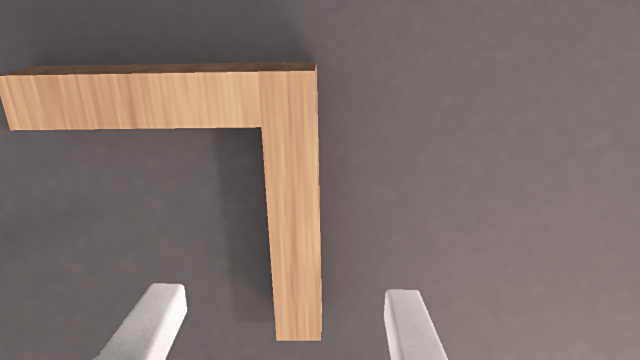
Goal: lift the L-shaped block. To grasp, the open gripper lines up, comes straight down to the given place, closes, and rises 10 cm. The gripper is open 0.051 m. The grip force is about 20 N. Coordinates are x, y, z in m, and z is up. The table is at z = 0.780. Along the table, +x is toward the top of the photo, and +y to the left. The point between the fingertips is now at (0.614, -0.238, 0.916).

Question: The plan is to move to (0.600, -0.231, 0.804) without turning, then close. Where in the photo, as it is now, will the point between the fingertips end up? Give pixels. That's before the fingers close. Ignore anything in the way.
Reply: (291, 183)

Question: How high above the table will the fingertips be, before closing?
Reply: 0.024 m

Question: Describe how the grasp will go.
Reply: It's held firmly, and lifts cleanly.

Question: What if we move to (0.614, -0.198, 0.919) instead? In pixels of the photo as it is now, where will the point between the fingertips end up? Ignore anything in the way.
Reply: (122, 306)

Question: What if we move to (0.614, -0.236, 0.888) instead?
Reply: (286, 246)

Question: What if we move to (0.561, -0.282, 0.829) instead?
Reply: (397, 279)

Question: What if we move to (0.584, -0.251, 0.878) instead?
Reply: (333, 304)
